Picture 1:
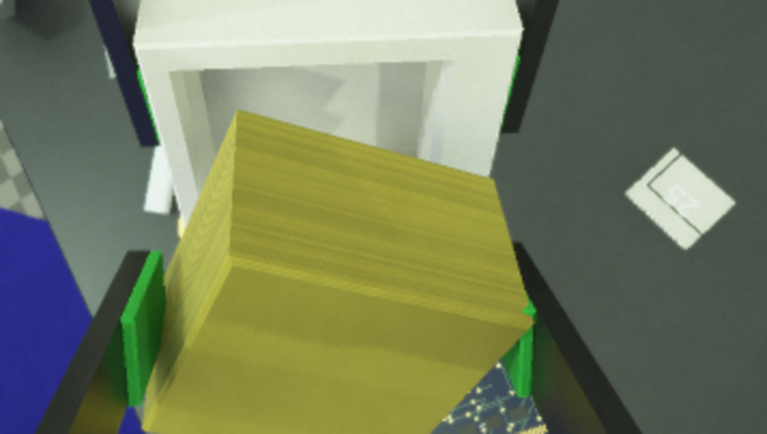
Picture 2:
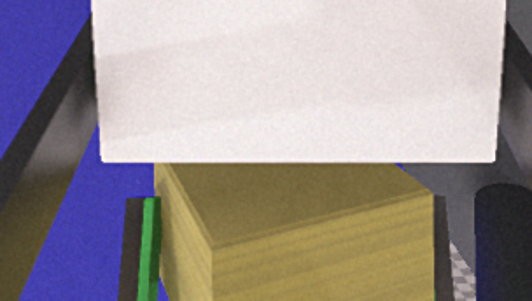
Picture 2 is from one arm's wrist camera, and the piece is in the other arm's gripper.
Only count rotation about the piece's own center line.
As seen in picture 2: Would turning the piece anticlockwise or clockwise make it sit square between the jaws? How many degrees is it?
22° clockwise

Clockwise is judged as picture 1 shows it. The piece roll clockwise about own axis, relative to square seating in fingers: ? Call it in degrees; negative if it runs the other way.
22

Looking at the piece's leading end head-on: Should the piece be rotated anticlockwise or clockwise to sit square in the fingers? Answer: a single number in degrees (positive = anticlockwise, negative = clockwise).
-22
